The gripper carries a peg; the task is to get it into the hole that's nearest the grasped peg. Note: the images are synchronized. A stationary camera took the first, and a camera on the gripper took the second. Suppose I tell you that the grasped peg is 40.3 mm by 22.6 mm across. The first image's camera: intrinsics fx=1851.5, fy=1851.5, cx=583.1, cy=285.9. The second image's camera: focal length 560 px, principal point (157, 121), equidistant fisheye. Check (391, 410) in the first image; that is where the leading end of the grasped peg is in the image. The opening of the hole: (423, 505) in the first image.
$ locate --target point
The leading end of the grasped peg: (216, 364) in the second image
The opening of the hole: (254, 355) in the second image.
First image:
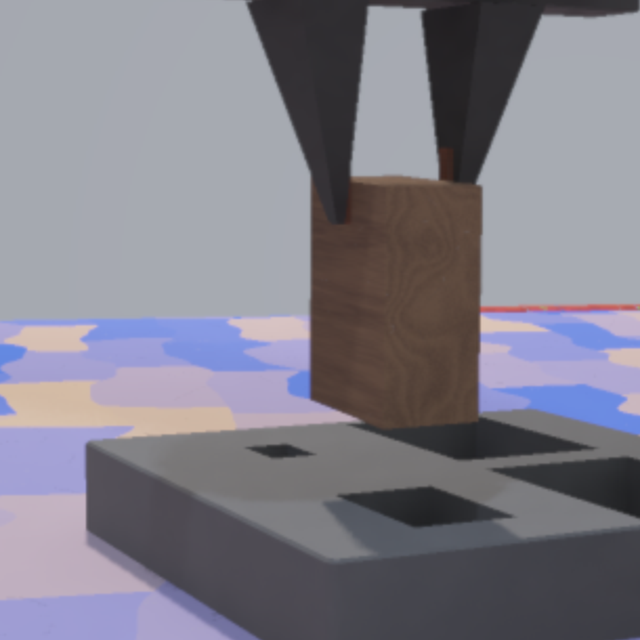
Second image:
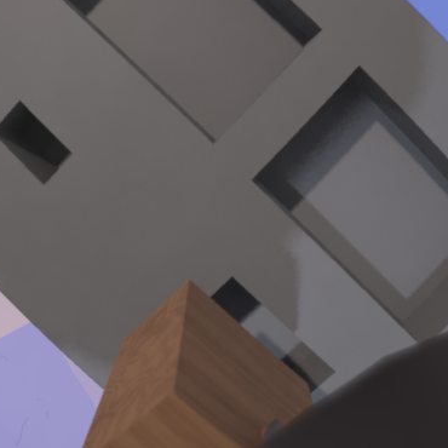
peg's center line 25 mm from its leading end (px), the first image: (393, 298)
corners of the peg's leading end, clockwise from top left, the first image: (309, 399), (399, 393), (478, 421), (383, 429)
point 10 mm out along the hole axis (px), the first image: (423, 460)
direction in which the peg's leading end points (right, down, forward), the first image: [-0.02, 0.99, 0.11]
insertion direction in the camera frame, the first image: [-0.01, 1.00, 0.07]
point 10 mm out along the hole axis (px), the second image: (255, 371)
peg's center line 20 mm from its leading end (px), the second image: (216, 407)
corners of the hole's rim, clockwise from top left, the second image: (169, 334), (232, 276), (335, 371), (272, 424)
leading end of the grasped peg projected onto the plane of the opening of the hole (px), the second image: (218, 333)
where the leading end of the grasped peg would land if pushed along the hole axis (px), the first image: (391, 497)

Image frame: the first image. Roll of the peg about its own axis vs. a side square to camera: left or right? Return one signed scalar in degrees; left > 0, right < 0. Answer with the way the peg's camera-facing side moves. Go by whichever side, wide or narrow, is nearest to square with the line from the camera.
-25

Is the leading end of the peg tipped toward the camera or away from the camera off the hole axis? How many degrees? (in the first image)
2 degrees away

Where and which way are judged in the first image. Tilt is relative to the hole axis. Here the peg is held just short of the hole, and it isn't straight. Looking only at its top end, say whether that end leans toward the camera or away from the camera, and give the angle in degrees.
Toward the camera, 2°

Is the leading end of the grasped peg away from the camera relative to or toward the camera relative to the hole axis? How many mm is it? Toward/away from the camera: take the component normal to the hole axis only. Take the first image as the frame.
9.8 mm away

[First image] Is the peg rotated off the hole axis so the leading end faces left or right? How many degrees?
1 degree left

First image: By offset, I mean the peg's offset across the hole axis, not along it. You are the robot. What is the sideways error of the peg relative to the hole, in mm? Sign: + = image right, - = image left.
-7.0 mm
